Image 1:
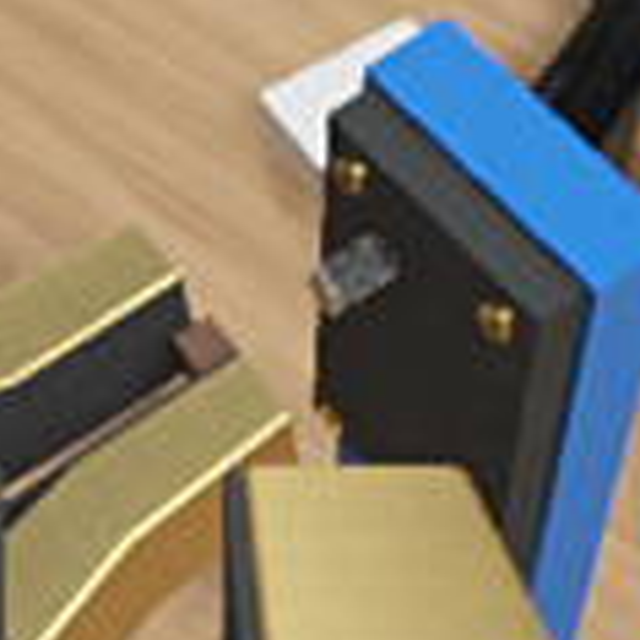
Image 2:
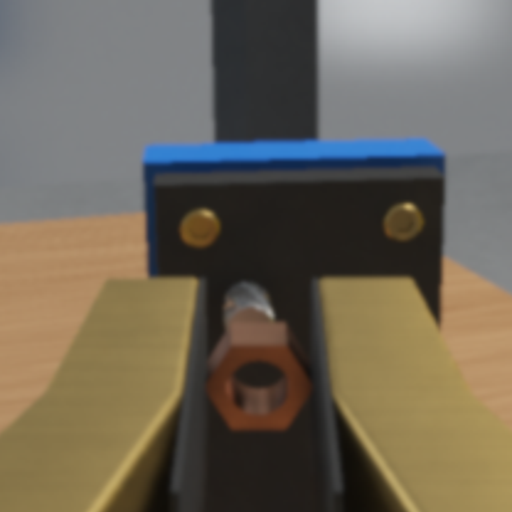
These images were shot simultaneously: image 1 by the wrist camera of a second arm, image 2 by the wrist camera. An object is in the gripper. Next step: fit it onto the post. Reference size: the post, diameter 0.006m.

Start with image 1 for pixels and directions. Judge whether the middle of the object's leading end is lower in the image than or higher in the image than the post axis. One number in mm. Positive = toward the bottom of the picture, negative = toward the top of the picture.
0
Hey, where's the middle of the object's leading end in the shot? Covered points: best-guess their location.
(228, 350)
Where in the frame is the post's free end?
(321, 293)
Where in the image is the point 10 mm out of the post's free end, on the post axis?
(253, 338)
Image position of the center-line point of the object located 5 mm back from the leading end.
(191, 374)
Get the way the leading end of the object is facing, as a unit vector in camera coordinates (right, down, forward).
[0.83, -0.54, 0.15]
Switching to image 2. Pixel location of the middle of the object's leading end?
(258, 363)
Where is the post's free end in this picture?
(250, 328)
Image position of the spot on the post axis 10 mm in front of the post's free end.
(256, 359)
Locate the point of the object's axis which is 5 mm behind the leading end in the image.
(258, 387)
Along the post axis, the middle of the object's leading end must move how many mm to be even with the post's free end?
14 mm
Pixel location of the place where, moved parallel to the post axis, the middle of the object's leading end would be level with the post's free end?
(250, 319)
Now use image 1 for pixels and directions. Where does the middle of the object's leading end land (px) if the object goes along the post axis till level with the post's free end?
(322, 288)
